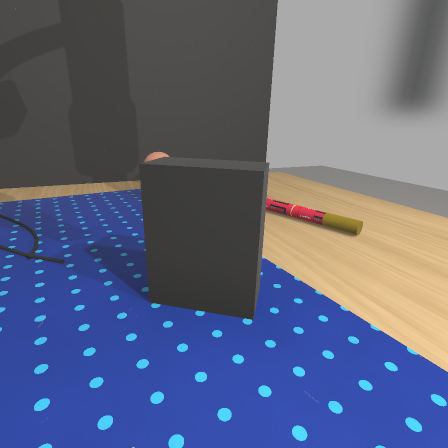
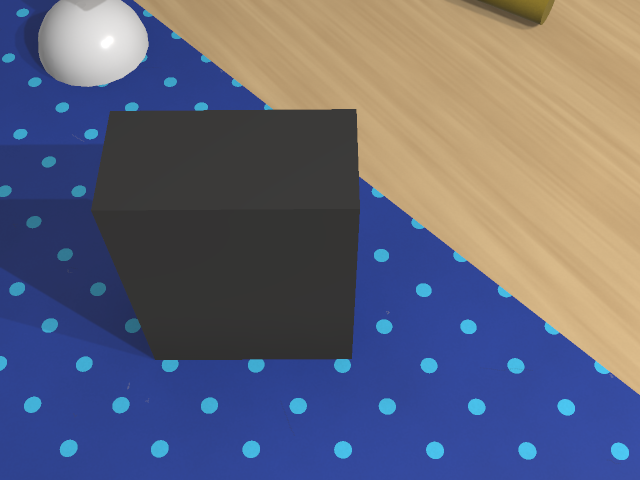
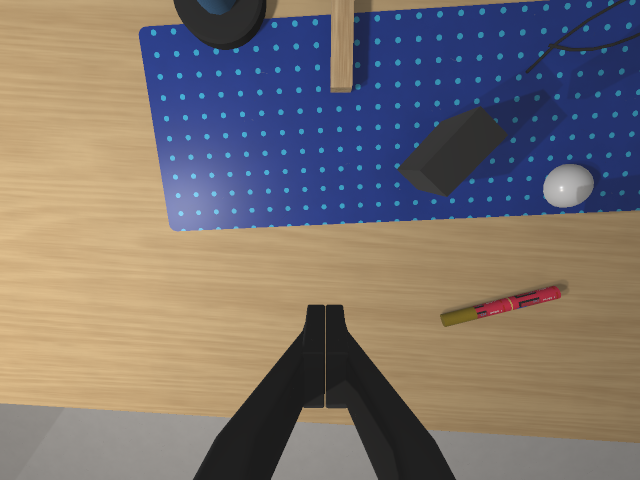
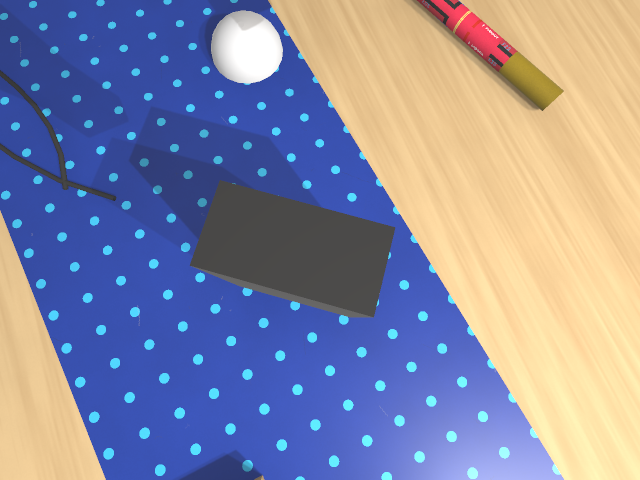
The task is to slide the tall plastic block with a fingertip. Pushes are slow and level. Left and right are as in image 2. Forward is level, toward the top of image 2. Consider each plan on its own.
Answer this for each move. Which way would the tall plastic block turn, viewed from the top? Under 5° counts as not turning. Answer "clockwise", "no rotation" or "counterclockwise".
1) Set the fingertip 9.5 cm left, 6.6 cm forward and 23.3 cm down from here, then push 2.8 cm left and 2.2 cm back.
clockwise
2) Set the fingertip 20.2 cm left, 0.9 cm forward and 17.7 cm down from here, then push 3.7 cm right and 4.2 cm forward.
clockwise
